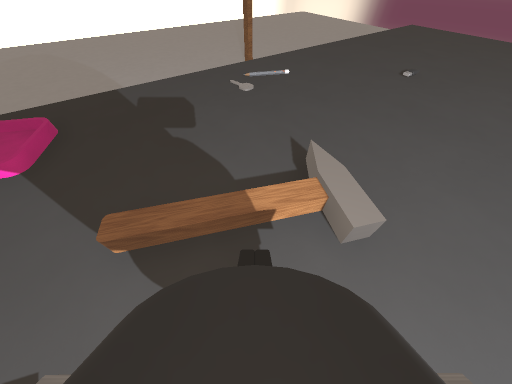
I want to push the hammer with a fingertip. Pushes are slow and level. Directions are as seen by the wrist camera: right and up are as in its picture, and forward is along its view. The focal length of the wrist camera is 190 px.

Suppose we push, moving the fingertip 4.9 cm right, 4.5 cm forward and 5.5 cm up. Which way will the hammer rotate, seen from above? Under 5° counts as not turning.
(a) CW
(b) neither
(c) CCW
a

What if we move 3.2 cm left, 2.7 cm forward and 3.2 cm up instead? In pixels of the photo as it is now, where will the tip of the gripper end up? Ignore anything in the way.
(217, 211)

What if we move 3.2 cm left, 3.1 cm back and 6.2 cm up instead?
(198, 167)
